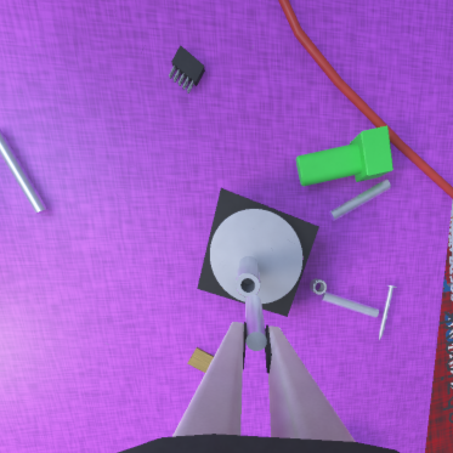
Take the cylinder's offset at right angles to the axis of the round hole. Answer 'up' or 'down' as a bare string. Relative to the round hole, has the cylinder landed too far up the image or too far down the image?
down

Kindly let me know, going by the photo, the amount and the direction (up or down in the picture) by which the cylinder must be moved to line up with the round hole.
Up, 1.7 mm

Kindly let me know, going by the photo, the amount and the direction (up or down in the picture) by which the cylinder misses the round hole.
Down, 1.7 mm

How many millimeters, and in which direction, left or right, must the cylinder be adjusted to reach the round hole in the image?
3.0 mm, left

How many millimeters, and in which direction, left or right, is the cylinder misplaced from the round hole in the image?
3.0 mm, right
